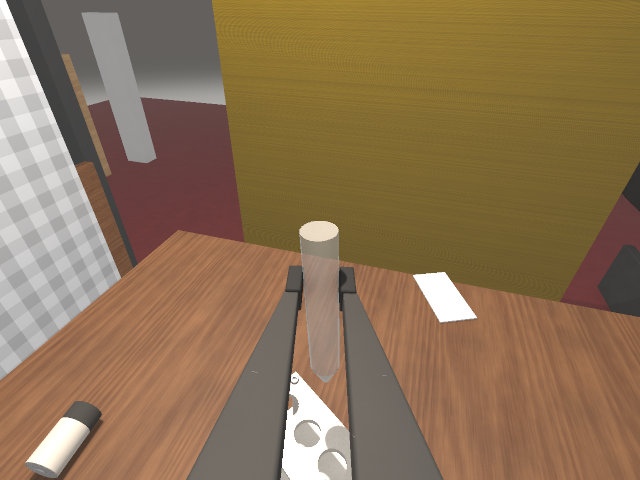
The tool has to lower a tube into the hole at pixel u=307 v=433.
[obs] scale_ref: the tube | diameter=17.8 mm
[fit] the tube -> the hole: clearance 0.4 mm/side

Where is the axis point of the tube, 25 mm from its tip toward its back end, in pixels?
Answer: (324, 353)
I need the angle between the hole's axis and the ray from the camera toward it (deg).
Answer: 26
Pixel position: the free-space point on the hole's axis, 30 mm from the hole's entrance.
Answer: (307, 408)
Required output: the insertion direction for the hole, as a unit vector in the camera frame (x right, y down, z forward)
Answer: [-0.02, 0.82, 0.57]
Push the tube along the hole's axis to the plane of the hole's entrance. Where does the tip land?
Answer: (324, 415)
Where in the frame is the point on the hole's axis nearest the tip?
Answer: (307, 397)
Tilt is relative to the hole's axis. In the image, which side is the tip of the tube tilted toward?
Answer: Right
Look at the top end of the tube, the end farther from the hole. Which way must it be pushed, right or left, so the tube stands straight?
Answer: Right
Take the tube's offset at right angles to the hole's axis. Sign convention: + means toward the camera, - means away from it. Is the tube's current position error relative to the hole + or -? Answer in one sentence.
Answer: The error is -.
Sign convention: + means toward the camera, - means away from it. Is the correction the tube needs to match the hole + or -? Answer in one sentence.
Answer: The correction is +.
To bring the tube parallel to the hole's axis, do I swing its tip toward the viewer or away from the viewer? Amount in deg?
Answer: 1° away
